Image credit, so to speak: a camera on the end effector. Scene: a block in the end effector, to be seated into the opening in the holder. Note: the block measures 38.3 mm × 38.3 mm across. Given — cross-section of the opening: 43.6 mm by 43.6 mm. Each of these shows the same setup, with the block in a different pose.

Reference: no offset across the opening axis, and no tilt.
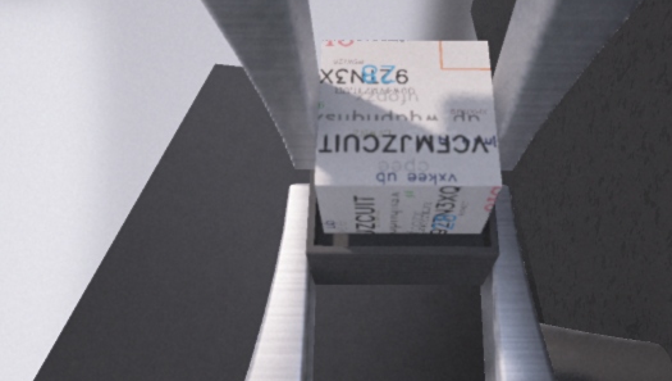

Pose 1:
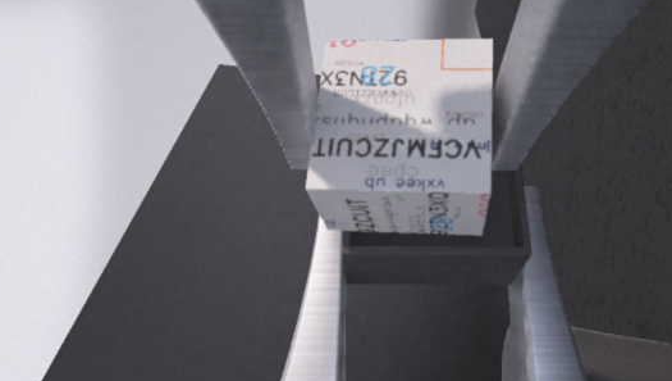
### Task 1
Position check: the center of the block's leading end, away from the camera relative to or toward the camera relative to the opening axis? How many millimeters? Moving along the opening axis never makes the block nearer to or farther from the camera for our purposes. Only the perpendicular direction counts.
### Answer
toward, 1.6 mm
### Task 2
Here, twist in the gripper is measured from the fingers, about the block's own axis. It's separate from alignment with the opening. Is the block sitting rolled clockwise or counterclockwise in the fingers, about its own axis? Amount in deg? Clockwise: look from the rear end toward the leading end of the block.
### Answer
clockwise, 5°
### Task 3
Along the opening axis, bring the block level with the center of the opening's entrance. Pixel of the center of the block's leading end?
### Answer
(407, 172)
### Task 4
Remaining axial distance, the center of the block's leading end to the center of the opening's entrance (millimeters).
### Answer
4.4 mm

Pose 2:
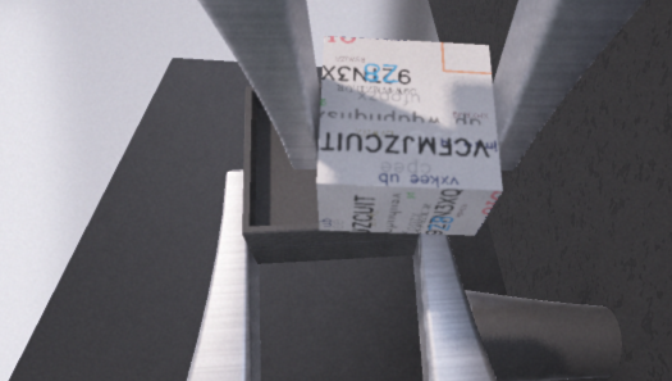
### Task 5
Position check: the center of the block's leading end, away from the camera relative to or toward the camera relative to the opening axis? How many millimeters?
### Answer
toward, 10.2 mm
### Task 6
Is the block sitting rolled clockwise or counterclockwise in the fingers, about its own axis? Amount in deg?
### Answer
0°
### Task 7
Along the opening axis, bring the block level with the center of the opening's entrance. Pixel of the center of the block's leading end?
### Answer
(395, 183)
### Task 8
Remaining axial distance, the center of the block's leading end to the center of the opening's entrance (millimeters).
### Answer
9.8 mm

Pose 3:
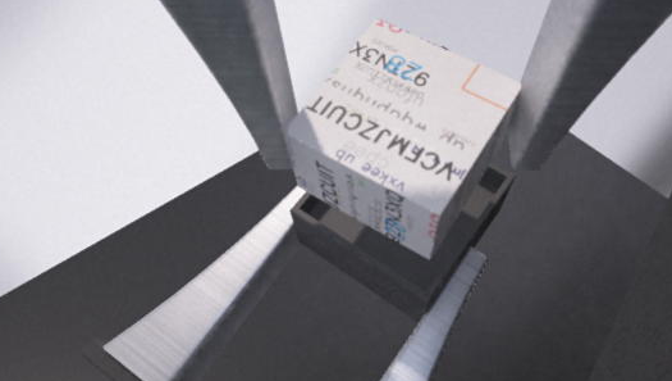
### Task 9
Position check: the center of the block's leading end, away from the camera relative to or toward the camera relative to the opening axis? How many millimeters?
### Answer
toward, 2.5 mm
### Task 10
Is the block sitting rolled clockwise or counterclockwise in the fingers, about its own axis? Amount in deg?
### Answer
clockwise, 31°
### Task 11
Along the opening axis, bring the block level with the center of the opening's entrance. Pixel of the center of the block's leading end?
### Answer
(399, 199)
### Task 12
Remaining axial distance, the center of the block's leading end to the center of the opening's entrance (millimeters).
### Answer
18.2 mm

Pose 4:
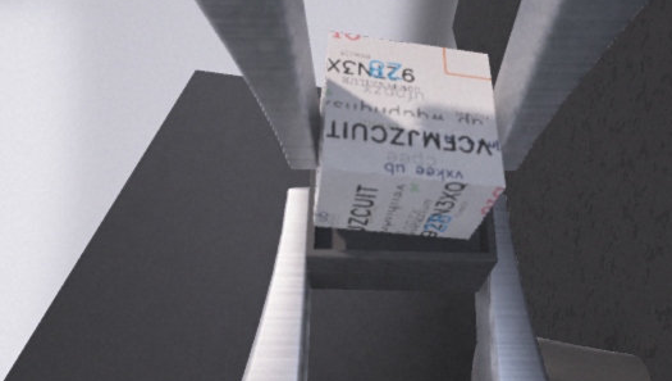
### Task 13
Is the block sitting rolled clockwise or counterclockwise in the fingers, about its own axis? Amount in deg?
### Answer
0°
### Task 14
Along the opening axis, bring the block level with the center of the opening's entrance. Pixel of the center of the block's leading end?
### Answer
(390, 175)
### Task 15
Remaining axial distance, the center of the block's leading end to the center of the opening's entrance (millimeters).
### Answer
3.6 mm

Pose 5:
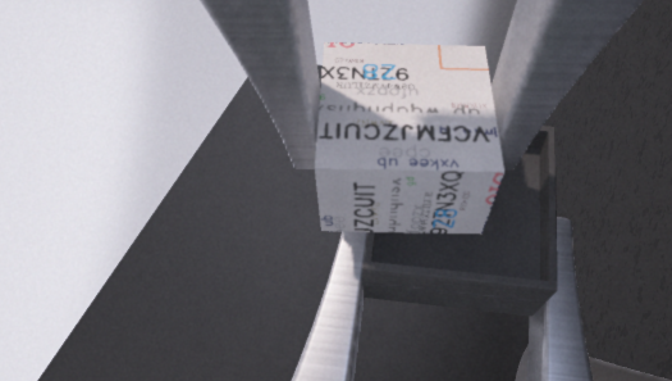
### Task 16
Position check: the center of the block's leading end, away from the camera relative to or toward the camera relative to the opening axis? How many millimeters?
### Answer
away, 1.2 mm
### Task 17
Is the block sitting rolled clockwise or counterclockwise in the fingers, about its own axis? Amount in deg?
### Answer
0°
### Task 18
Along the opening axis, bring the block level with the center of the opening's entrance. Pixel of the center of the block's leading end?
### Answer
(399, 176)
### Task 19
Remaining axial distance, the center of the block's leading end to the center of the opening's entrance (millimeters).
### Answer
3.3 mm

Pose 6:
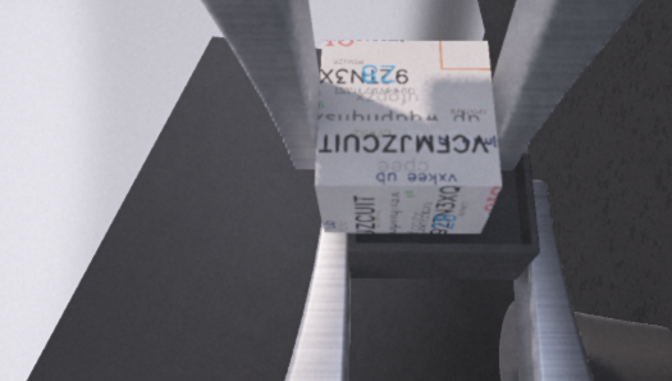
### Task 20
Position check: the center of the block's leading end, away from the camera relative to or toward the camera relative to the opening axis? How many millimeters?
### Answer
toward, 2.8 mm
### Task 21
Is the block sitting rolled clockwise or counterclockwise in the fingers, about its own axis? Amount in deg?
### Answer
0°
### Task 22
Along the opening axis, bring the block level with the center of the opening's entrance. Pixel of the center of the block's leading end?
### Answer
(401, 167)
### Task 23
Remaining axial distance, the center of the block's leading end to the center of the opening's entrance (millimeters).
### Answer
1.2 mm

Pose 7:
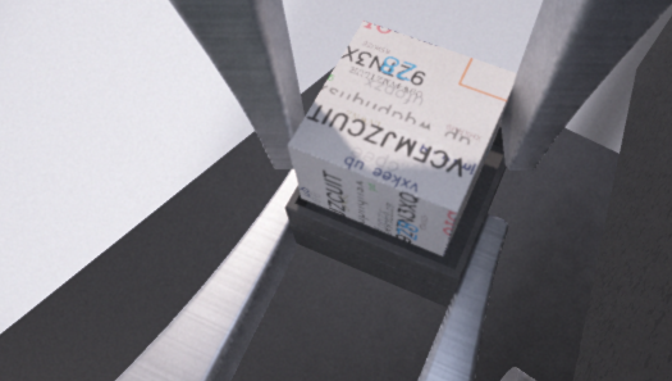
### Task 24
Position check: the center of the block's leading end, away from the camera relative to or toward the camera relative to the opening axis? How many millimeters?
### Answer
toward, 1.1 mm
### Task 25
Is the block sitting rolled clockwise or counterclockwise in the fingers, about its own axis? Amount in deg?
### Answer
clockwise, 24°
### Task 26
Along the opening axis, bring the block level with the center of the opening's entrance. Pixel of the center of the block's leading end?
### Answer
(401, 169)
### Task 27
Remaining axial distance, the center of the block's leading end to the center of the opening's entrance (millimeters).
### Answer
2.0 mm
